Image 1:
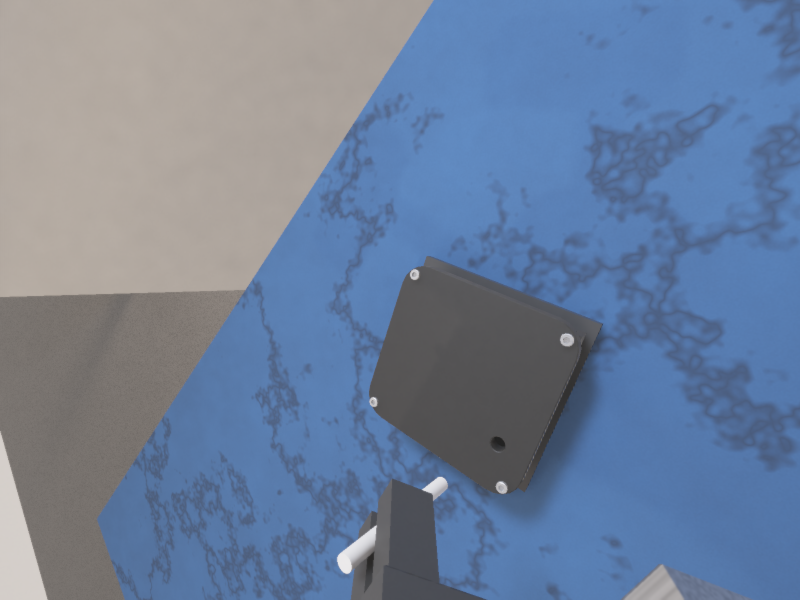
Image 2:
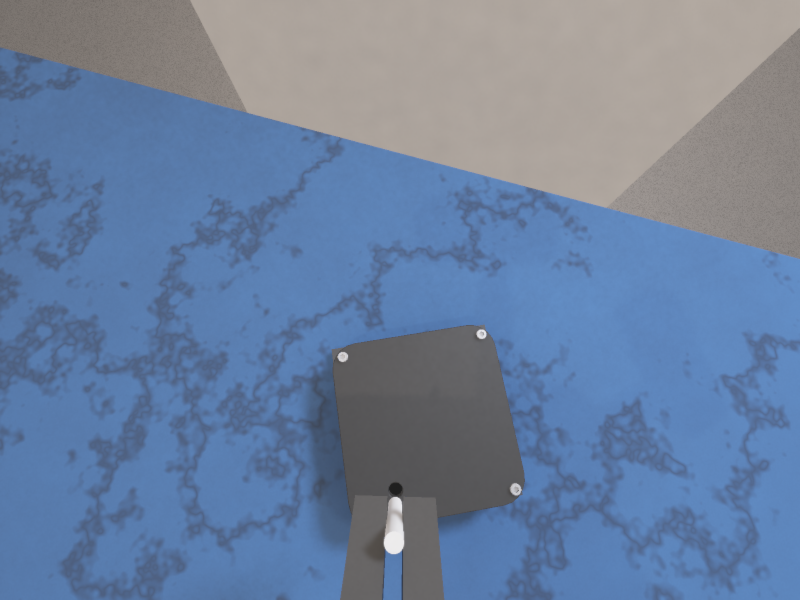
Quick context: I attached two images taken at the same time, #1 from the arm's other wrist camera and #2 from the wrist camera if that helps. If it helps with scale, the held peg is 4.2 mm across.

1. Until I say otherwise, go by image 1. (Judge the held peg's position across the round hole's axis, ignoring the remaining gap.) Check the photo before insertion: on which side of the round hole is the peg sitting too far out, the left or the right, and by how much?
The left, 3.6 mm
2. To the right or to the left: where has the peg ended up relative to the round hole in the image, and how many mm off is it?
To the left, 3.6 mm
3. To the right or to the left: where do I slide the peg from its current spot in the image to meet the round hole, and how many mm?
To the right, 3.6 mm
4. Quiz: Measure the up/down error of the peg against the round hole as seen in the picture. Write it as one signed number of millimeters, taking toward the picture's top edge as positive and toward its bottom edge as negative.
+2.0 mm
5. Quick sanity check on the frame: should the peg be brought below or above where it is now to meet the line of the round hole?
Below
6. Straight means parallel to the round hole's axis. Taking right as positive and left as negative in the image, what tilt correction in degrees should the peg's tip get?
-2.8°
